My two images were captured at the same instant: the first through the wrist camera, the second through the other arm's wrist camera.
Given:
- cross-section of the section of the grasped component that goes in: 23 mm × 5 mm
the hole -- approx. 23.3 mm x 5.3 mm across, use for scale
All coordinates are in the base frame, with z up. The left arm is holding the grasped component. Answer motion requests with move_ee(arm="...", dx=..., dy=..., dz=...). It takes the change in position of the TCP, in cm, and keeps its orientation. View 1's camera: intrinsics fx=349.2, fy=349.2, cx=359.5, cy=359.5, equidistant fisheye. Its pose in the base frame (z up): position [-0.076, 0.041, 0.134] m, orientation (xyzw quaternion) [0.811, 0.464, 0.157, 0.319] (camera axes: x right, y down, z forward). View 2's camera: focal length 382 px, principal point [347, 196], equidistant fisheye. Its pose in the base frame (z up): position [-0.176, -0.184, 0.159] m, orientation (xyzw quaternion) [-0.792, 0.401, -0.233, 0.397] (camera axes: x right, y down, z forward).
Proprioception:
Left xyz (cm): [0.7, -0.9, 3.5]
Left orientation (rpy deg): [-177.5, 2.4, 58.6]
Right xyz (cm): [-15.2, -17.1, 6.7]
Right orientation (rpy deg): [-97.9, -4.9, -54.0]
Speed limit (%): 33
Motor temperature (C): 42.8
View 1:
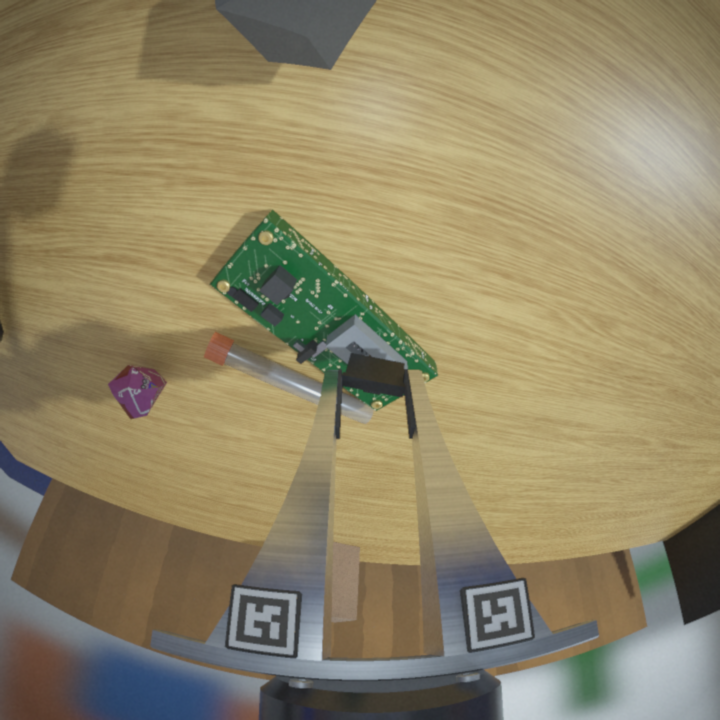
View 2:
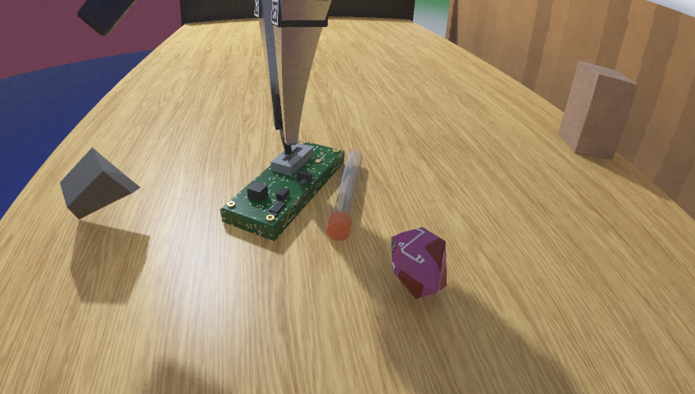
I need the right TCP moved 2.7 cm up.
move_ee(arm="right", dx=0.0, dy=0.0, dz=2.7)
